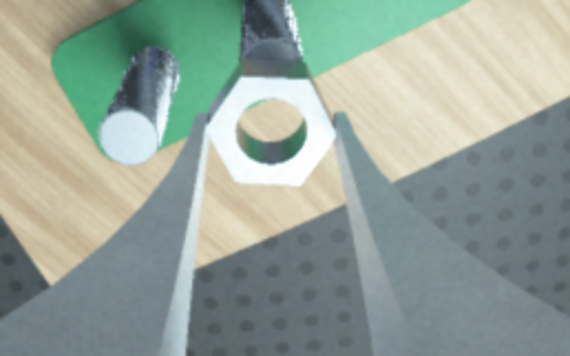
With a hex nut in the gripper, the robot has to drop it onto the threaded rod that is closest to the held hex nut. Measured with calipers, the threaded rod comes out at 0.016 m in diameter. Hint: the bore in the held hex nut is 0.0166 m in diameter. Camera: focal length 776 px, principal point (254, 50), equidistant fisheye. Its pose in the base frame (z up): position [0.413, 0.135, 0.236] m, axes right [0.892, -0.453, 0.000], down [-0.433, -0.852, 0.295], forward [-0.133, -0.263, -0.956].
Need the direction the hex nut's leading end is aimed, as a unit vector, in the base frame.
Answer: [0.00, 0.00, -1.00]

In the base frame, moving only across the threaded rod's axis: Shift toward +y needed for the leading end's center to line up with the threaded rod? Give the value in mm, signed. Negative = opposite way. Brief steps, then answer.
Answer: Move to the right ≈ 0.7 mm, along [0.92, -0.40, 0.00]
Move away from the viewer ≈ -9.6 mm, along [-0.40, -0.92, 0.00]
y: 0.7 × -0.4 + -9.6 × -0.92 = 8.6 mm
Answer: 8.6

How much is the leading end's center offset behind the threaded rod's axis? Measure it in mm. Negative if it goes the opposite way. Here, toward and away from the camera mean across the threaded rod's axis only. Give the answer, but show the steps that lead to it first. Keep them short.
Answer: Leading end at (270, 110), threaded rod at (271, 70)
Gap along the axis ≈ 1.4 mm
Pushed straight on, it lands at (270, 108)
Its miss has a component of 37.6 px away from the viewer
Scale that way ≈ 3.91 px/mm
Offset = 37.6 / 3.91 = 9.6 mm
Answer: 9.6

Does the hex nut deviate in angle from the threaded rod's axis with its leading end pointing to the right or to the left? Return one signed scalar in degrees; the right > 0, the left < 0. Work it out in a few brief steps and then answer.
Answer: Leading end at (270, 110)
10 mm back along its center line: (271, 126)
If it were straight, that would be at (271, 126)
The difference has a component of 0.0 px to the left
At about 4.37 px/mm, that's 0.0 / 4.37 = 0.0 mm
Its back end leans asin(0.0 / 10) = 0° that way
Answer: 0

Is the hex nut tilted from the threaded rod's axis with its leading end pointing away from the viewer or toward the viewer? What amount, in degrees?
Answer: 0°

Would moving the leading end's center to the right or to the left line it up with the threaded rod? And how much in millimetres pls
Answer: Right, 0.7 mm

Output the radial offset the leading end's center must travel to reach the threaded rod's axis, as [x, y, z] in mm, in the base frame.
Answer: [4.5, 8.5, 0.0]
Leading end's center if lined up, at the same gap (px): (271, 72)
